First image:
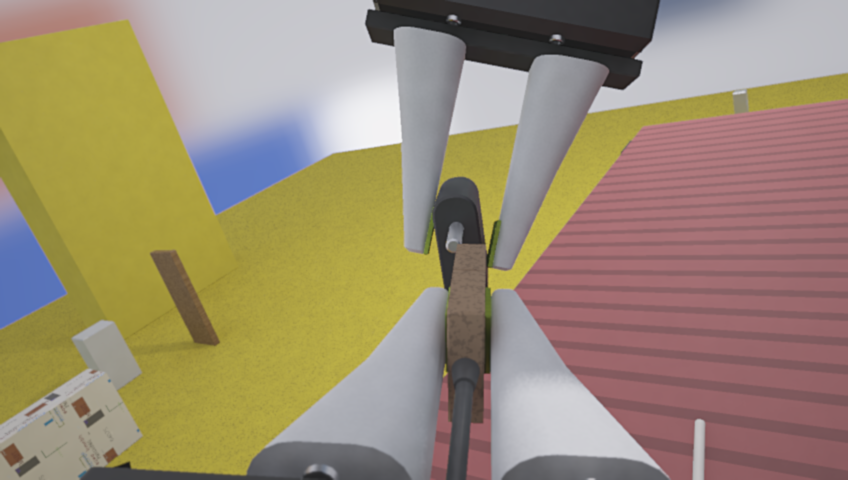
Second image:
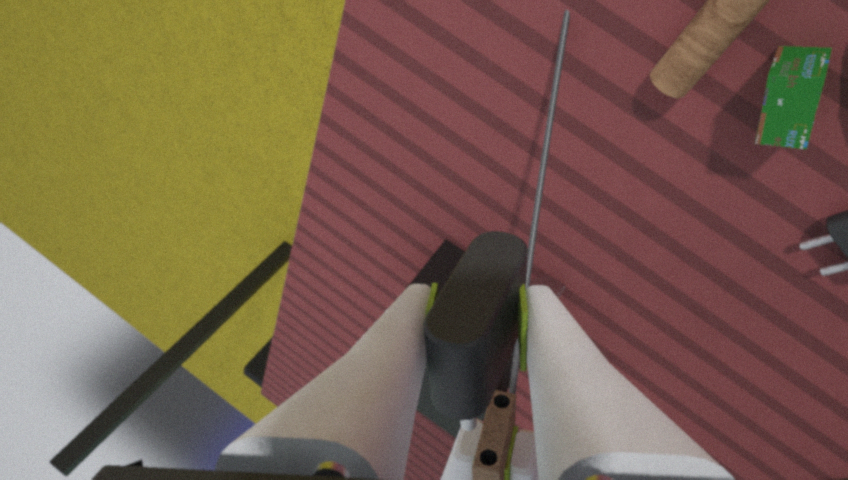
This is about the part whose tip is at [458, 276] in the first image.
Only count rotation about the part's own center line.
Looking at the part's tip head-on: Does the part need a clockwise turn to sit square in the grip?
Yes
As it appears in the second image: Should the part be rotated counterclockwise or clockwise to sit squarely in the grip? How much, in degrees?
19 degrees counterclockwise
